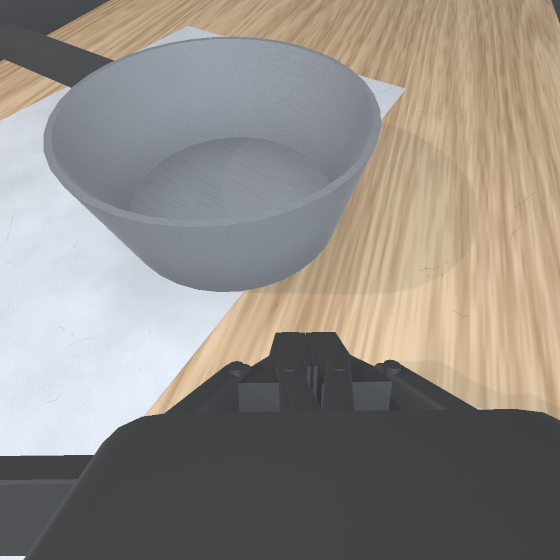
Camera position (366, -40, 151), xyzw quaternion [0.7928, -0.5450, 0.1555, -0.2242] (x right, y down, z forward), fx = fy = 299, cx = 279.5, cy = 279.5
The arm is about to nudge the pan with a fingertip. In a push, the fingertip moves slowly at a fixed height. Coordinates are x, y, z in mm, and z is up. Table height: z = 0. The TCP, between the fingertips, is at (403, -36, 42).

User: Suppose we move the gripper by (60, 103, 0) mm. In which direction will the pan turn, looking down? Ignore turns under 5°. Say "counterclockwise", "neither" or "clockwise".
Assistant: clockwise
